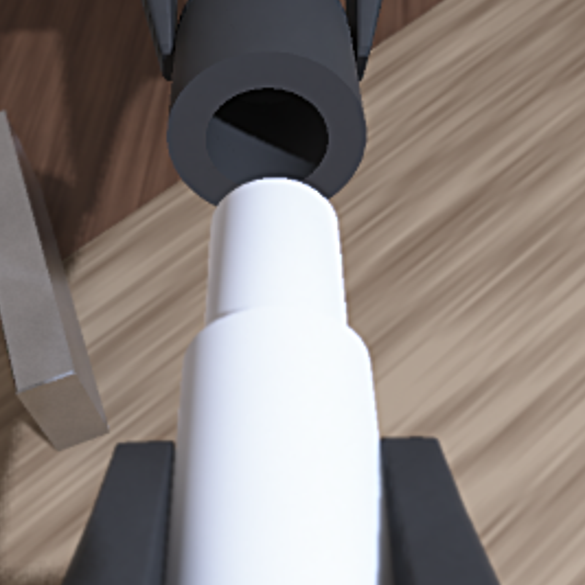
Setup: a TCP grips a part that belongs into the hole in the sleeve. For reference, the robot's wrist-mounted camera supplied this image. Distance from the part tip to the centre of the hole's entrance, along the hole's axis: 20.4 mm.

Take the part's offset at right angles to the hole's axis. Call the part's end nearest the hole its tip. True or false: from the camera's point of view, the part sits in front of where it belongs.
True
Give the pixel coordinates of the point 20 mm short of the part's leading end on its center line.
[276, 363]
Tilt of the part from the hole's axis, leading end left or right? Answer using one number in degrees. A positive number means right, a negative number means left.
1
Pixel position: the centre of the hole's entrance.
[267, 141]
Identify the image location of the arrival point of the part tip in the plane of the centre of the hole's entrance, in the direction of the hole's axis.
[269, 120]
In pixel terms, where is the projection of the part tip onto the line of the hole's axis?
[270, 247]
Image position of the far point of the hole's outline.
[269, 189]
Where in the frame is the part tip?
[274, 225]
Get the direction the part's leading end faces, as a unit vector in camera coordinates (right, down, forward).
[-0.02, -0.72, 0.69]
